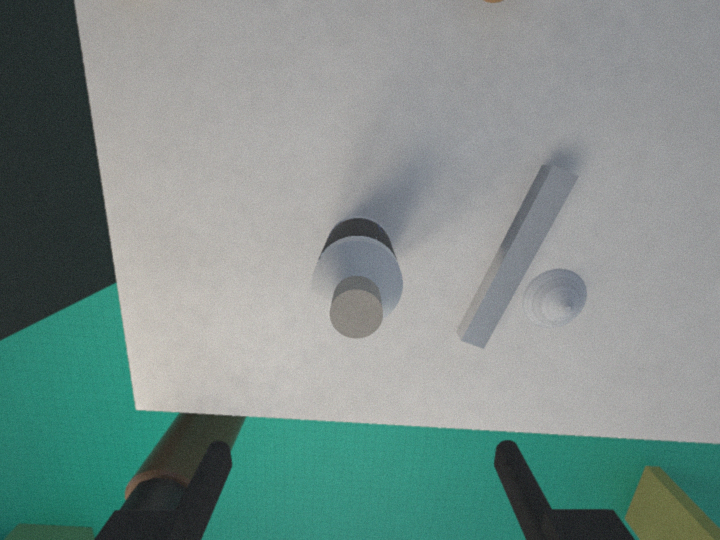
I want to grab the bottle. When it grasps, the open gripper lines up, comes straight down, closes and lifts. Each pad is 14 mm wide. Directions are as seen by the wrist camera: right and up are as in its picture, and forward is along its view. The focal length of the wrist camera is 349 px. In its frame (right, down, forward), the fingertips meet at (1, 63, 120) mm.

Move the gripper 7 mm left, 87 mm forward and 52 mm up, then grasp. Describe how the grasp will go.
It's held firmly, and lifts cleanly.

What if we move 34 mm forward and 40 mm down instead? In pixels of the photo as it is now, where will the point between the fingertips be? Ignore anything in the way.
(362, 503)

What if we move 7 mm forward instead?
(362, 443)

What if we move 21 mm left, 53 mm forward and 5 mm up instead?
(319, 388)

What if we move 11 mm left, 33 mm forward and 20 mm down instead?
(336, 459)
